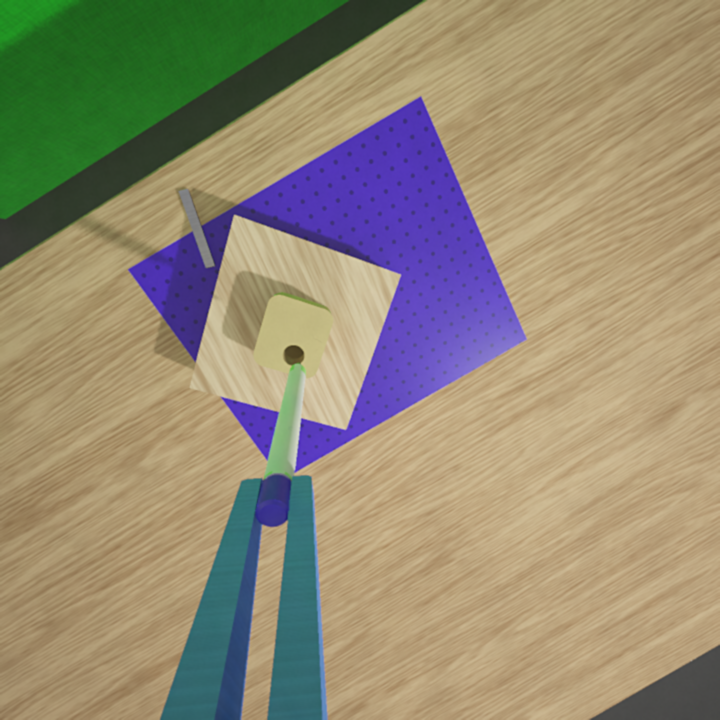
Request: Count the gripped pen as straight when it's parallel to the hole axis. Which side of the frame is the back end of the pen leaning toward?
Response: Left
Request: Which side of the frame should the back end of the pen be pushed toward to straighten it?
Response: Right
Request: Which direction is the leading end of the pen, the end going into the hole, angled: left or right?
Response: right
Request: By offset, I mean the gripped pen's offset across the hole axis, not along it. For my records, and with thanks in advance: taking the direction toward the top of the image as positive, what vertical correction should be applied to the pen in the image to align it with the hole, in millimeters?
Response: -3 mm
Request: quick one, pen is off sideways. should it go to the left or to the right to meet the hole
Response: to the left
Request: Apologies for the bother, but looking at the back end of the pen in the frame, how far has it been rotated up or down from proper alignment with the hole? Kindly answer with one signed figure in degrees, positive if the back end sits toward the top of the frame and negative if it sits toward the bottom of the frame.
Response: -4°
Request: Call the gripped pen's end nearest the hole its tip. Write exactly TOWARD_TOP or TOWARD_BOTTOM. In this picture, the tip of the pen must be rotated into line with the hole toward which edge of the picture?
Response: TOWARD_BOTTOM
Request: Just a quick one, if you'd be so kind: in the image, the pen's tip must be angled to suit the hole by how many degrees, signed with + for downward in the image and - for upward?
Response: +4°
